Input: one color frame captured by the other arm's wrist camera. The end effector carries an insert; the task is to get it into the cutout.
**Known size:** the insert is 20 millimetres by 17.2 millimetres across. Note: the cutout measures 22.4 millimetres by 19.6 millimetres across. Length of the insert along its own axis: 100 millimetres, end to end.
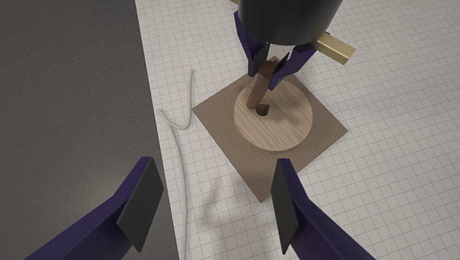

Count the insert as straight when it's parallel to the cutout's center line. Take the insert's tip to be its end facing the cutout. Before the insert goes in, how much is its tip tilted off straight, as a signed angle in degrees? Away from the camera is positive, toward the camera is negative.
+8°

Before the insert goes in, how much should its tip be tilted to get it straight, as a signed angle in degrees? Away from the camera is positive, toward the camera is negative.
-8°

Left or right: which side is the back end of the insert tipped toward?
Right

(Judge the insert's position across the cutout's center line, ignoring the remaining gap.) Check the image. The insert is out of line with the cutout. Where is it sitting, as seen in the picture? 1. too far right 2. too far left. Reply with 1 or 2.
2

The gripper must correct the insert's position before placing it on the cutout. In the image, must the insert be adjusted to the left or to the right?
To the right

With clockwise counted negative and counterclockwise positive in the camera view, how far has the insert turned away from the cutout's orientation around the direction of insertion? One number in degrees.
+13°
